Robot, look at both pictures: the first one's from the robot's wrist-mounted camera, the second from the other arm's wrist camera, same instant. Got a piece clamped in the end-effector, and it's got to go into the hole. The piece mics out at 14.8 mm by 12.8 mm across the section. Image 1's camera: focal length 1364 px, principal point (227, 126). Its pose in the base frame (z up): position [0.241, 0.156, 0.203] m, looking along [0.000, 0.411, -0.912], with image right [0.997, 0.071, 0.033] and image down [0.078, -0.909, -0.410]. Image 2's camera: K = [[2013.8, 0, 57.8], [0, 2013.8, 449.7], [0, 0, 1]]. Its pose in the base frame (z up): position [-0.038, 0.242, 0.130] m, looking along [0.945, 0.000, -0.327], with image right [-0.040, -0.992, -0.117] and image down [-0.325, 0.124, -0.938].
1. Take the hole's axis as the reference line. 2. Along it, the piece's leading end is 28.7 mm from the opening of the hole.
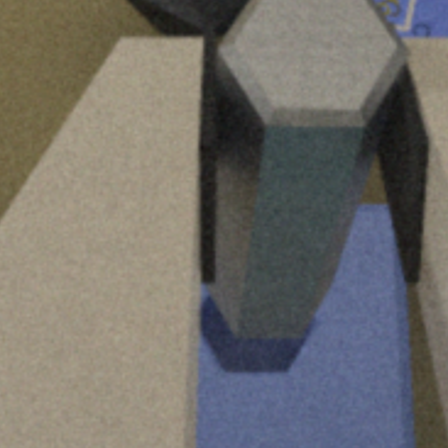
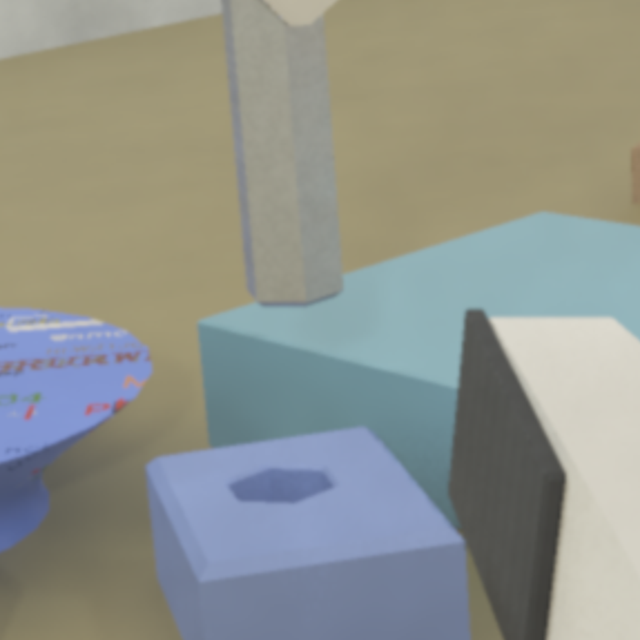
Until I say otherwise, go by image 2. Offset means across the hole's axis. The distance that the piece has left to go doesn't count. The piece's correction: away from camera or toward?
Toward the camera.
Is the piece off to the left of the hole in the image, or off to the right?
It's off to the right.
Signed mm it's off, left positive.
-4.4 mm
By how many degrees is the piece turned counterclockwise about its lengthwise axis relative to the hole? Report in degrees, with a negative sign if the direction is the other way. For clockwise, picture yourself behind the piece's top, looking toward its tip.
0
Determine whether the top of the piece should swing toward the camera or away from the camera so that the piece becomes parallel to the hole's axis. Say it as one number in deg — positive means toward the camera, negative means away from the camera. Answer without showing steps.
0
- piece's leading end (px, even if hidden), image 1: (267, 287)
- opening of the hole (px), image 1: (255, 318)
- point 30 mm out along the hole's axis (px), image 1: (269, 247)
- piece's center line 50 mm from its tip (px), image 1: (302, 107)
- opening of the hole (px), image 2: (280, 482)
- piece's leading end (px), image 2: (295, 296)
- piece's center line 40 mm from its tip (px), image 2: (273, 22)
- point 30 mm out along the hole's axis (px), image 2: (264, 291)
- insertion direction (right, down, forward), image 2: [0.12, 0.94, 0.33]
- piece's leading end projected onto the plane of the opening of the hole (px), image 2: (310, 478)
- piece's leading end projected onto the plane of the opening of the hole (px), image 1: (254, 350)
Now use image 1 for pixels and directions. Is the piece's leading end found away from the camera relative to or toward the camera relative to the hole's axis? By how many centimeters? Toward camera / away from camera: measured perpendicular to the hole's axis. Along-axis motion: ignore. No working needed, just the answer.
toward, 0.44 cm
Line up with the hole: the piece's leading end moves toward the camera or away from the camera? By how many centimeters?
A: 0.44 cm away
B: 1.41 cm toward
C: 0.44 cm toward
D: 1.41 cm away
A
